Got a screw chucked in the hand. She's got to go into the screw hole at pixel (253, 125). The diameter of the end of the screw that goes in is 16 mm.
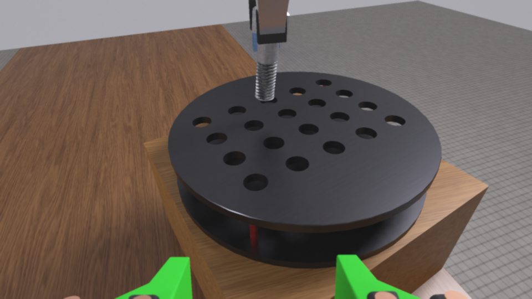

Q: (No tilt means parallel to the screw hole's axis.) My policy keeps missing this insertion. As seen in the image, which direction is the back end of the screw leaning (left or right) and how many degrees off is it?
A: Right, 5.3 degrees

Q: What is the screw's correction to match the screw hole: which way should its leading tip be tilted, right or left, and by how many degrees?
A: Right, 5.3 degrees

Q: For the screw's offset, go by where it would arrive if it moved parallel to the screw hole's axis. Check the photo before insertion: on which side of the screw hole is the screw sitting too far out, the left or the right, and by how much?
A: The right, 9.8 mm

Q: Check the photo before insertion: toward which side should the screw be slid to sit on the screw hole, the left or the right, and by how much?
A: The left, 9.8 mm

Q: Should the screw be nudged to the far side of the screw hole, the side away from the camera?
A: No

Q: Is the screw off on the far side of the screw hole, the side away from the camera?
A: Yes

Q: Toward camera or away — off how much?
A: 7.9 mm away from the camera.
